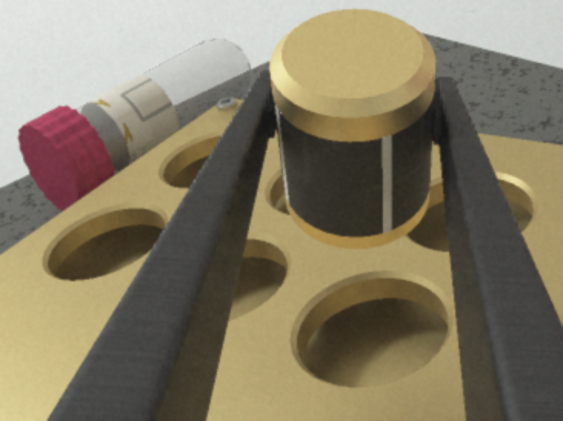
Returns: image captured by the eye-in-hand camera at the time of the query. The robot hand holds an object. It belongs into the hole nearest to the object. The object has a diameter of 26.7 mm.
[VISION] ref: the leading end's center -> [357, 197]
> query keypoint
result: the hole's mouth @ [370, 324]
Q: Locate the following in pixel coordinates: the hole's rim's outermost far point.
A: [360, 277]

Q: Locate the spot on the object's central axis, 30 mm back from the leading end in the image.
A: [353, 76]

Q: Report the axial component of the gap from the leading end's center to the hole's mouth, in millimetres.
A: 32 mm

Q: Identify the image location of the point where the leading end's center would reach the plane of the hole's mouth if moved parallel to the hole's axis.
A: [387, 330]

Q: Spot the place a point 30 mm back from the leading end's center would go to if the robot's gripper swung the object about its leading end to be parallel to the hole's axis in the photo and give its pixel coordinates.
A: [323, 52]

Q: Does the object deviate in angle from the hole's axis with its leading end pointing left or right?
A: Left

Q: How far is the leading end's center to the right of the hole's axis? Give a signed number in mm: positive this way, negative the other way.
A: 3

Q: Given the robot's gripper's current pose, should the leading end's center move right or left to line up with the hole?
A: Left

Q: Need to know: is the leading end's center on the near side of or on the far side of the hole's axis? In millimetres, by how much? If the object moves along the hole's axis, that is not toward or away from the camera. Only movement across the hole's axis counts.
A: Near side, 3 mm

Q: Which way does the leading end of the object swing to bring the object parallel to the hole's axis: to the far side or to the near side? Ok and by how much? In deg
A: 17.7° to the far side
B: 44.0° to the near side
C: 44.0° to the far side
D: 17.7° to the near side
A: D

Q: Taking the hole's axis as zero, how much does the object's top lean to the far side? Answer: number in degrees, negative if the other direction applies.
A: -17.7
